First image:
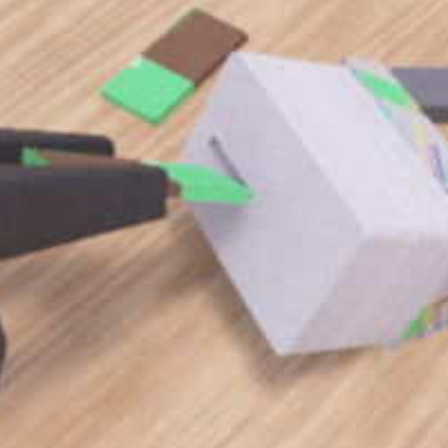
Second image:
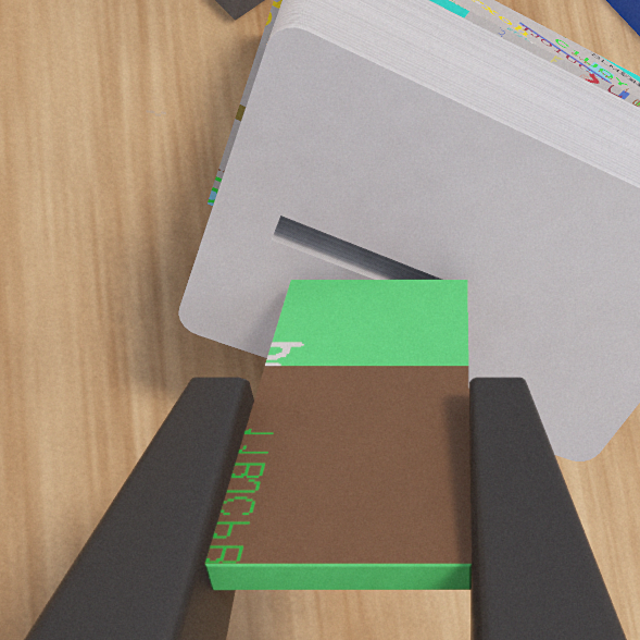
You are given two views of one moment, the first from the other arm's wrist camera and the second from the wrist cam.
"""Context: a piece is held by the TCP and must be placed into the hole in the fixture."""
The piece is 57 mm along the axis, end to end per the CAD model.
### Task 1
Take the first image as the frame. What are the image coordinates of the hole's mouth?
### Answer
(229, 169)
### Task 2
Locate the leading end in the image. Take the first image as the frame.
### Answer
(226, 184)
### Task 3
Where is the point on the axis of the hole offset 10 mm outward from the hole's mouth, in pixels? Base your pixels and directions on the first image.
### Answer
(201, 168)
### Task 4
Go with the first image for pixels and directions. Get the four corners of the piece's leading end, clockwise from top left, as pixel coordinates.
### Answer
(205, 166), (251, 190), (249, 203), (202, 179)
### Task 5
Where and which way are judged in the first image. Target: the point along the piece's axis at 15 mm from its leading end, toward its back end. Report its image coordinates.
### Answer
(182, 180)
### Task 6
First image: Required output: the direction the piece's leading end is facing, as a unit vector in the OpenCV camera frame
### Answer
[0.77, -0.02, 0.64]
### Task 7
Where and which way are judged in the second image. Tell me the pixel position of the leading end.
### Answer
(380, 290)
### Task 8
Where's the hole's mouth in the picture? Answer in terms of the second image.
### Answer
(362, 261)
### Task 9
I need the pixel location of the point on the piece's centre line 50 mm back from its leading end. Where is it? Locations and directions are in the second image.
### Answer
(347, 526)
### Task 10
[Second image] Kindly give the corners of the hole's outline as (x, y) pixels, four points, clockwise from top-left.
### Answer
(280, 215), (448, 281), (436, 303), (271, 239)
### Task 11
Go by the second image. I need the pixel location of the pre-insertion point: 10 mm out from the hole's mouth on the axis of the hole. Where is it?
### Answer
(359, 296)
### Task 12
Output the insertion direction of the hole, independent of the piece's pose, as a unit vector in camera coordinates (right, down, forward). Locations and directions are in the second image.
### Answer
[-0.06, -0.65, 0.76]
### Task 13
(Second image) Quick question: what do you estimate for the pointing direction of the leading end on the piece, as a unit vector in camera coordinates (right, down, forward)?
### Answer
[0.00, -0.63, 0.78]
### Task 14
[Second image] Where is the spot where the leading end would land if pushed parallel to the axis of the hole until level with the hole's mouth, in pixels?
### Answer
(380, 283)
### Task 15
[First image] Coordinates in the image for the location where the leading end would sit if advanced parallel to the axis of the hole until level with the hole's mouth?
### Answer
(232, 184)
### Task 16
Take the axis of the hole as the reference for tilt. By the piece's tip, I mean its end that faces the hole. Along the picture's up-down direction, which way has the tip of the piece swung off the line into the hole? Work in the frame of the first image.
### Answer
Downward
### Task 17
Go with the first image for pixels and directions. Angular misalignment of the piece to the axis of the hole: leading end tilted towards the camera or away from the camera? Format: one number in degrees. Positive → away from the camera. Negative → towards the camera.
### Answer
-3
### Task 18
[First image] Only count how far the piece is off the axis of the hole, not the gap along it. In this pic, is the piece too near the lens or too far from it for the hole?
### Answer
Too near
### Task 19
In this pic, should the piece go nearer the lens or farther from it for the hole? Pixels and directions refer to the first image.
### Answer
Farther
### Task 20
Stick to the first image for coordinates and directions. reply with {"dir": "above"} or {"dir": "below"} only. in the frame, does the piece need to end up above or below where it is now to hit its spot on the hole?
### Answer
{"dir": "above"}
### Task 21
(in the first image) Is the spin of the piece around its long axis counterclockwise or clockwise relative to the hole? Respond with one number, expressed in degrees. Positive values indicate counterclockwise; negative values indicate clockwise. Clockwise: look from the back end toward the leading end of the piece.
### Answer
26
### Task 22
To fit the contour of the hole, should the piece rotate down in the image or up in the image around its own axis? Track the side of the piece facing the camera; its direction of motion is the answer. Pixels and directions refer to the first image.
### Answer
Down
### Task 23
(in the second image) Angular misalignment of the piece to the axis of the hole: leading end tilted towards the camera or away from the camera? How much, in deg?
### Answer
Away, 1°
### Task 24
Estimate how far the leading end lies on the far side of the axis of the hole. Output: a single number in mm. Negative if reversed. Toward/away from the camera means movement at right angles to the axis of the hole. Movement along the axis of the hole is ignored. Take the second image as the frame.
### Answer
3.7
